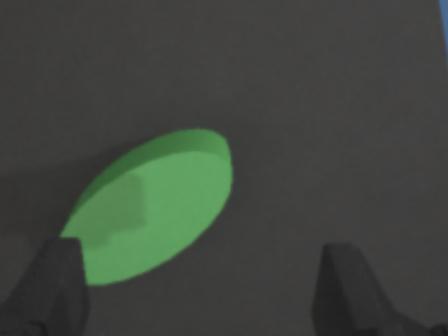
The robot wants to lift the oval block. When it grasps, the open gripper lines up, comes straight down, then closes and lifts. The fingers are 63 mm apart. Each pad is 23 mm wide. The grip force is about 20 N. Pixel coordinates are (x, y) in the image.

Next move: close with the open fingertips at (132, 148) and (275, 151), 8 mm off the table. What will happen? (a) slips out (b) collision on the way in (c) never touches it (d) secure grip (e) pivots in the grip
b
